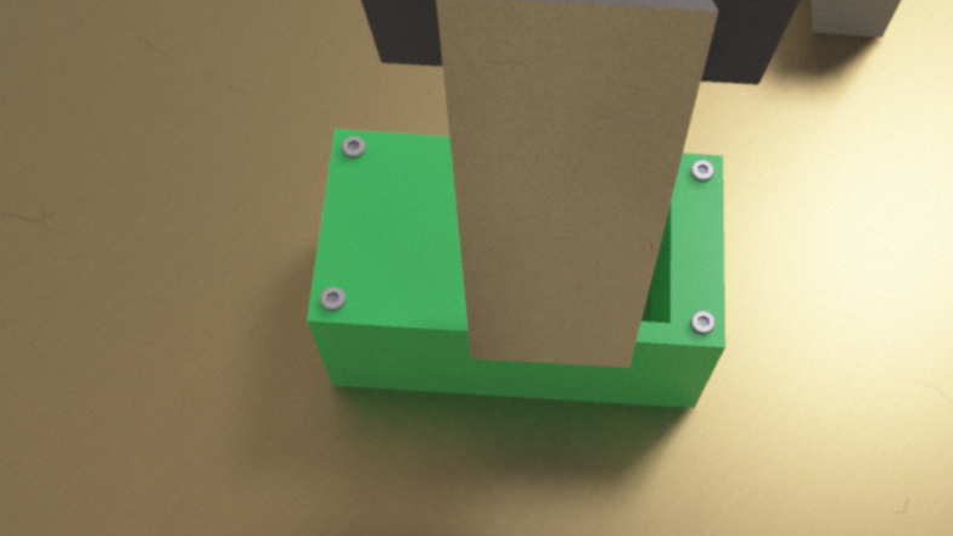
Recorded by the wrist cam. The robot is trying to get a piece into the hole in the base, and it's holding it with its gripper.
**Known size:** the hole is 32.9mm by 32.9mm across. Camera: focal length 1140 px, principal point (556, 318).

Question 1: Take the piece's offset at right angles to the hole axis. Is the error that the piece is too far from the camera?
No
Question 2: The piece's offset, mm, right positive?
-9.4 mm
